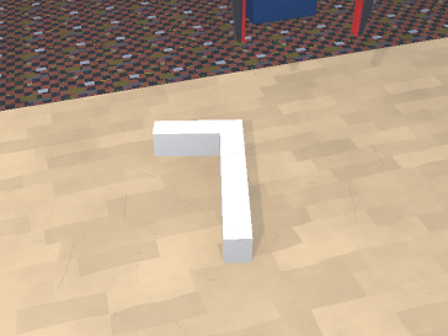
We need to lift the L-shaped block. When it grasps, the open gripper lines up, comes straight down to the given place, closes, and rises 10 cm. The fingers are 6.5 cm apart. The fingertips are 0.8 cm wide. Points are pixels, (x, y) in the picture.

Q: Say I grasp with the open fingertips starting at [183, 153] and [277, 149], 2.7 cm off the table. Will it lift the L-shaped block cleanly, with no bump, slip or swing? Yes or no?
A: No
